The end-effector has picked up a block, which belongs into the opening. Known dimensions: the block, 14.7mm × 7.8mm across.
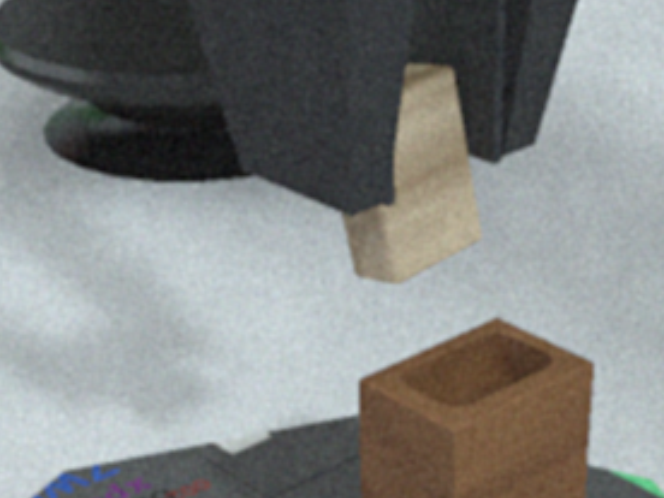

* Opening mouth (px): [477, 368]
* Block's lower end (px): [419, 257]
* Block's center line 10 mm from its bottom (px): [402, 174]
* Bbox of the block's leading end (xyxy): [351, 231, 486, 286]
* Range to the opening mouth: 19.4 cm
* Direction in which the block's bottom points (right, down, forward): [0.19, 0.82, 0.54]
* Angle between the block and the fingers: 12 degrees
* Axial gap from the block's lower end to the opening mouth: 13.0 mm
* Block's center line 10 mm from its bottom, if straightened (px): [419, 175]
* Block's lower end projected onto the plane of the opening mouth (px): [420, 357]
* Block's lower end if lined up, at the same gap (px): [479, 268]
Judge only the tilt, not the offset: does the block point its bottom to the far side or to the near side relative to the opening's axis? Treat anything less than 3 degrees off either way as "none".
Near side
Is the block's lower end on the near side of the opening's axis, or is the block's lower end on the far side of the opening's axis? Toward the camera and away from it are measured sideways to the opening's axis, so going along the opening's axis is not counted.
Far side
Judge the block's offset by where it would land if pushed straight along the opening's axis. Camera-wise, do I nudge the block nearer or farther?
nearer
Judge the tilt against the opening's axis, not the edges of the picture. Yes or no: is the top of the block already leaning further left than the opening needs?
yes
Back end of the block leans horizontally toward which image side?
Left
